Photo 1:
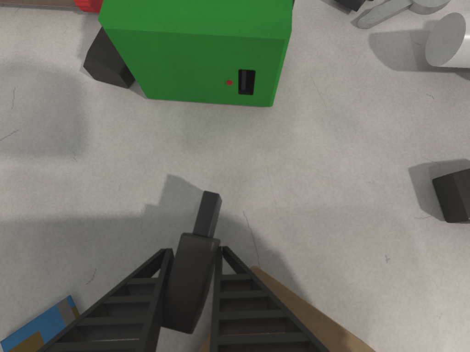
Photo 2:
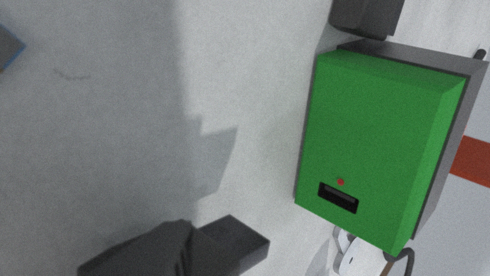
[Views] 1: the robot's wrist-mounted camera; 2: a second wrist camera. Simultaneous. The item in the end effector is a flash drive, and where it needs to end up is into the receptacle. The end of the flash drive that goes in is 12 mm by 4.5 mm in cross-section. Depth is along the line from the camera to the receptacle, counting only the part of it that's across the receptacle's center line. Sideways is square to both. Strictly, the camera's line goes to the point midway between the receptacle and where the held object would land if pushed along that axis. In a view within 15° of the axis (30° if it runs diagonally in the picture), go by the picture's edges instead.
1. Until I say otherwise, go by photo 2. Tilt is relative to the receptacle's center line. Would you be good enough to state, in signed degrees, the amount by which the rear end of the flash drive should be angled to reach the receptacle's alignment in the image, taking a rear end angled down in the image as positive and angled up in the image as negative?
+5°
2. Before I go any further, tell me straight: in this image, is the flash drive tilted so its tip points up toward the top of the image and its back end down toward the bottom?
No
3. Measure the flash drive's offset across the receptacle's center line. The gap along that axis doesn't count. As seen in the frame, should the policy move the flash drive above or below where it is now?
Below
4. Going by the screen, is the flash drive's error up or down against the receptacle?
The error is up on the screen.
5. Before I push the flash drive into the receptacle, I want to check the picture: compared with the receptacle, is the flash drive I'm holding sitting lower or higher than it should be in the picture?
higher
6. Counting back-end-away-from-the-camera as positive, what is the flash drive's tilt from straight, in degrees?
-6 degrees
